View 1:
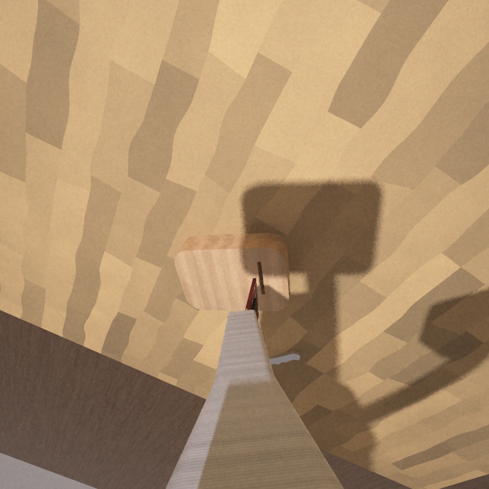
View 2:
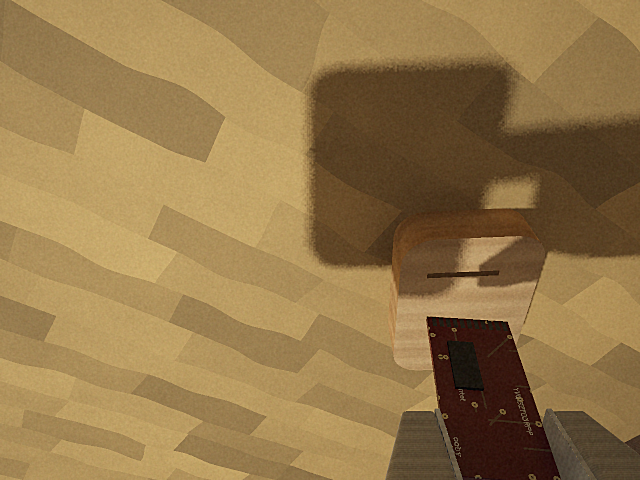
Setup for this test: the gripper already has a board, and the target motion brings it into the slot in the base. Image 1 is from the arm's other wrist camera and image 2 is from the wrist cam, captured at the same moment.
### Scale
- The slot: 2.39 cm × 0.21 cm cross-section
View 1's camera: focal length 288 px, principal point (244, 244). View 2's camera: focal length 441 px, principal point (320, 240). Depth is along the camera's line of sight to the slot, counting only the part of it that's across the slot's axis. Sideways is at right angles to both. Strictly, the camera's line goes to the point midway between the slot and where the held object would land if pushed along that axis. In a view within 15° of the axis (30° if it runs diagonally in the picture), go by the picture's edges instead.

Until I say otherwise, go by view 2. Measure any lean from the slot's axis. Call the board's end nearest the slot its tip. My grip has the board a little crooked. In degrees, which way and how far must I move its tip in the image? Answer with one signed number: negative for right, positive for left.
5°
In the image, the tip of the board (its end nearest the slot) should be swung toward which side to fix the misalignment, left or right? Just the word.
left
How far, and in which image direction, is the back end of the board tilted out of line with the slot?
5° to the left
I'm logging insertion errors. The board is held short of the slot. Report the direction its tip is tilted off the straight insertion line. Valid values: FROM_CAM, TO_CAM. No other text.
FROM_CAM
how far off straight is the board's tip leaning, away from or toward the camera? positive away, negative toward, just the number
+3°
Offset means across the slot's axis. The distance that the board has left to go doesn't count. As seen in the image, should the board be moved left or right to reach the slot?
Right
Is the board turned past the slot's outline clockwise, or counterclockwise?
clockwise
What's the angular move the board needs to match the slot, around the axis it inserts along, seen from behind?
3 degrees counterclockwise
